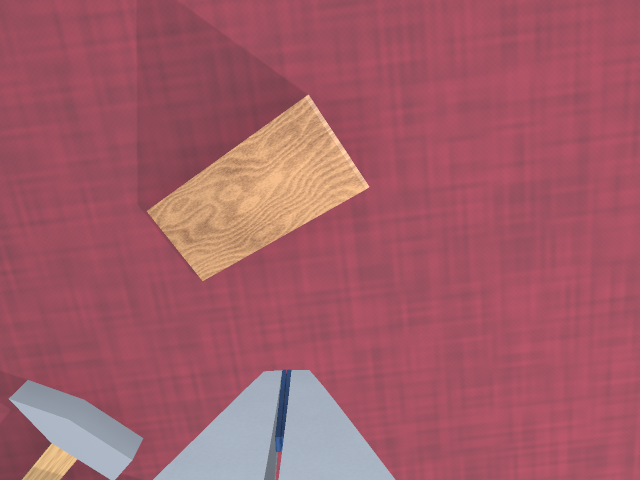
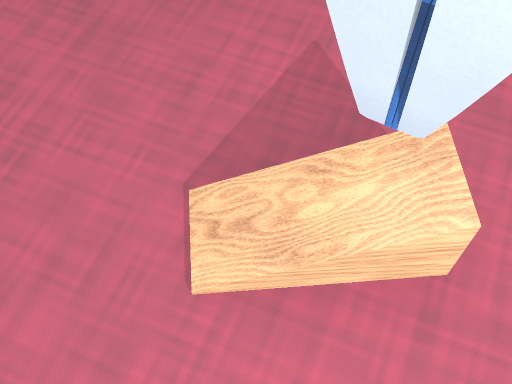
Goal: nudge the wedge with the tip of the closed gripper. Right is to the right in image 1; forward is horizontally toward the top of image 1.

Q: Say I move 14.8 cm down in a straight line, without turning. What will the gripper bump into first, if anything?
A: The table
